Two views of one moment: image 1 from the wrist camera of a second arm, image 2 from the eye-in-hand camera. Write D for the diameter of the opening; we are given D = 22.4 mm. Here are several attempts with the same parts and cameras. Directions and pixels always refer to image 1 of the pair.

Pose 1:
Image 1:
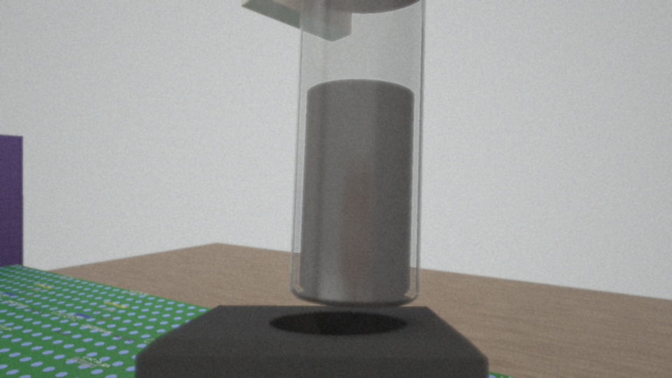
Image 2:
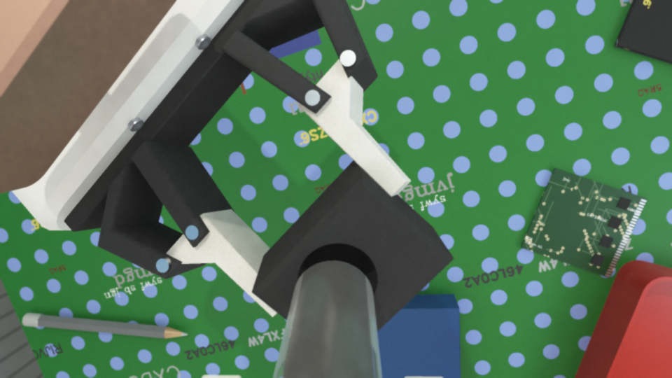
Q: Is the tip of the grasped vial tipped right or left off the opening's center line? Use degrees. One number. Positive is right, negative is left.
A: -2

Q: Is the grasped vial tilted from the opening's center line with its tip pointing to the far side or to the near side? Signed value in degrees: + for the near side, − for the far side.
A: -2

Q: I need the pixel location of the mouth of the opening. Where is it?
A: [338, 321]

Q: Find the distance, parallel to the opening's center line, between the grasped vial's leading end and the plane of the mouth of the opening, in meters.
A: 0.004 m

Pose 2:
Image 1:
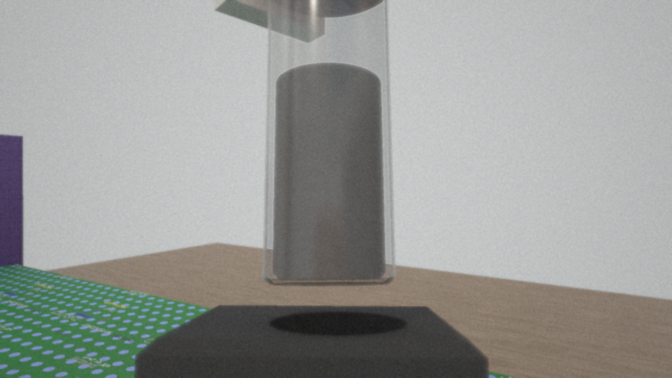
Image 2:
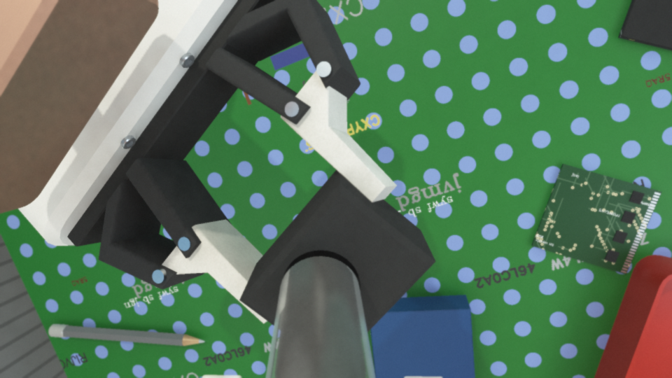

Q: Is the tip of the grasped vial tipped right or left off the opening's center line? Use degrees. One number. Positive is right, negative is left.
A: 1

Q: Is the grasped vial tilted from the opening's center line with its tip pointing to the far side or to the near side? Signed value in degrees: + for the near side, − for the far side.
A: 4

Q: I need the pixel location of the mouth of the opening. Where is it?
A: [338, 321]

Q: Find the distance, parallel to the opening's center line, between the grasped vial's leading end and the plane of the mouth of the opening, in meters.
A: 0.006 m

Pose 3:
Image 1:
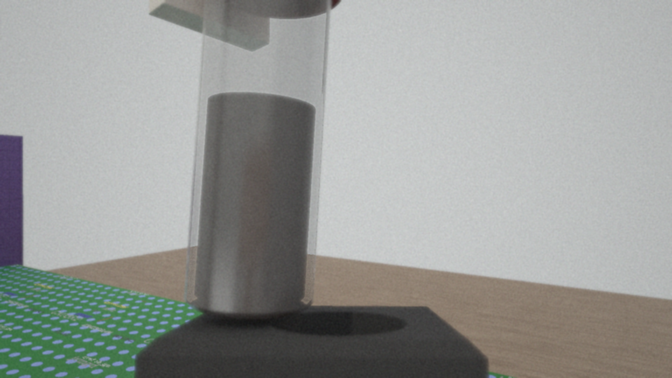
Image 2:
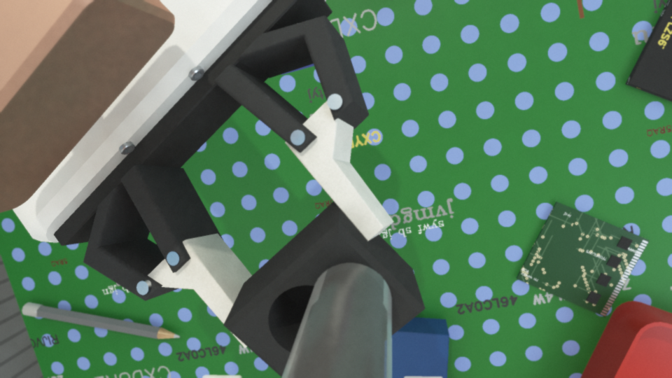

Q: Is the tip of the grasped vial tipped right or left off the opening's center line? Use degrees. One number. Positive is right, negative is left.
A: -3

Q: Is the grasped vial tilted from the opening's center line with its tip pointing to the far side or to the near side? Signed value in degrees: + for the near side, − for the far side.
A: -4

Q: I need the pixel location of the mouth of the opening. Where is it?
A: [338, 321]

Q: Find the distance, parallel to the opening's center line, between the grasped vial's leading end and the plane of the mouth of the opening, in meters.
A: 0.002 m

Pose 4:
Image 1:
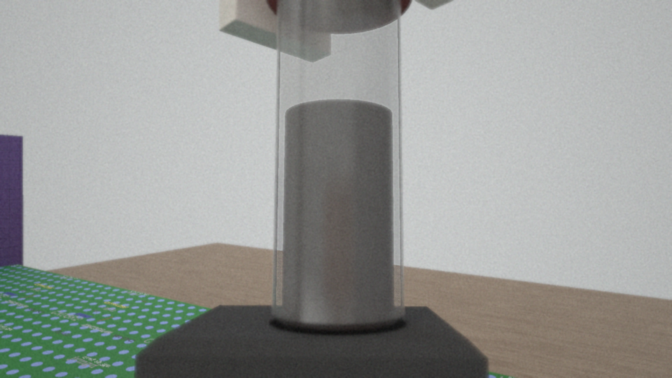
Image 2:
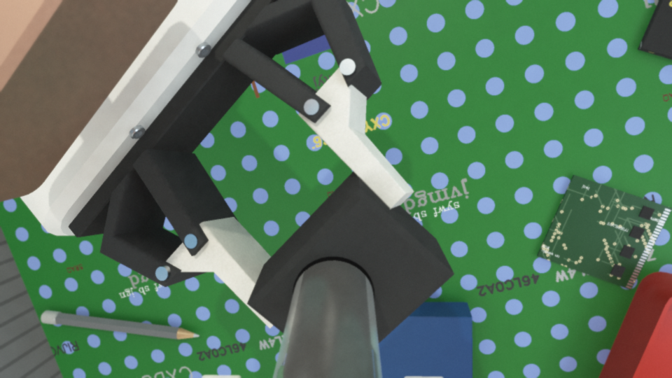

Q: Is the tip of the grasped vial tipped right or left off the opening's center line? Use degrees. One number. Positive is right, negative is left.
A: 0

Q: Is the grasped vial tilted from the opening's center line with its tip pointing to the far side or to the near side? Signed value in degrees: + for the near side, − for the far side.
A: 0

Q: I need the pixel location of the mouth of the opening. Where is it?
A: [338, 321]

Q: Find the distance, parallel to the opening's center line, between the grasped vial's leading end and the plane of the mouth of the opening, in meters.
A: 0.001 m

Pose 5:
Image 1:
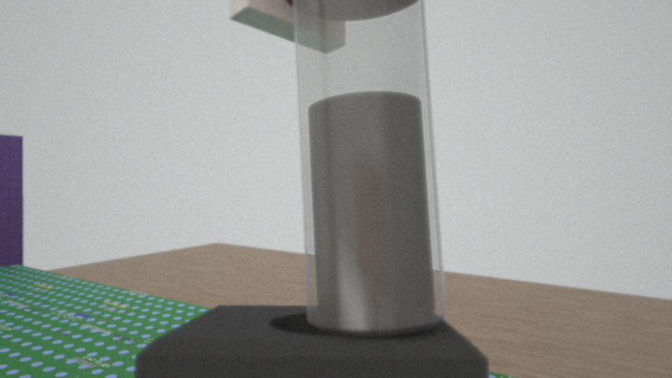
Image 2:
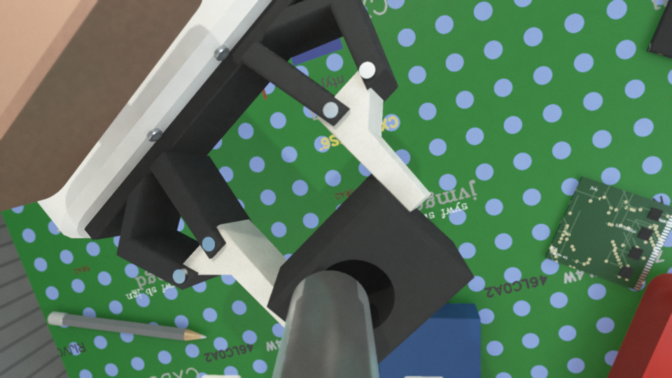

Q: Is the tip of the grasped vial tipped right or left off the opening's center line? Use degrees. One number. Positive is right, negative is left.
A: 3

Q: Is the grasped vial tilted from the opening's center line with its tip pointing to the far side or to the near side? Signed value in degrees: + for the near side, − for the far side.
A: -2

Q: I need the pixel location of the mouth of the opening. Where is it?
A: [338, 321]

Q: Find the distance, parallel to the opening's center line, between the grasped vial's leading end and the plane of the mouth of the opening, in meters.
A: 0.001 m

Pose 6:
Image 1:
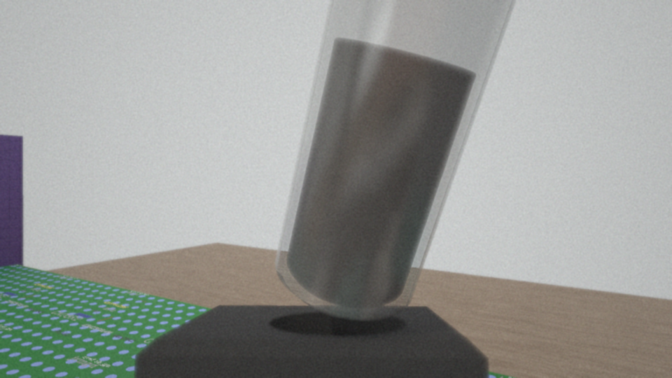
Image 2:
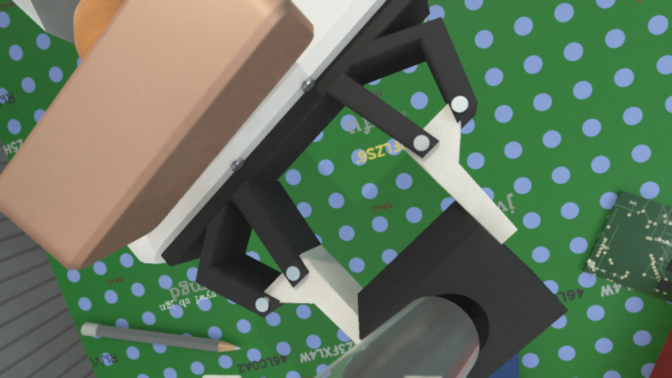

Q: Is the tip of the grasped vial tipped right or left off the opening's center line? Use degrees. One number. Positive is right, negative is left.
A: -13

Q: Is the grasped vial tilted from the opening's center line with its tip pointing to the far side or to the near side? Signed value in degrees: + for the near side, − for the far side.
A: -28

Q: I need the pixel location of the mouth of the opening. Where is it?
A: [338, 321]

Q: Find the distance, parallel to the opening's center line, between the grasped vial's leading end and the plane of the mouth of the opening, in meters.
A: 0.007 m
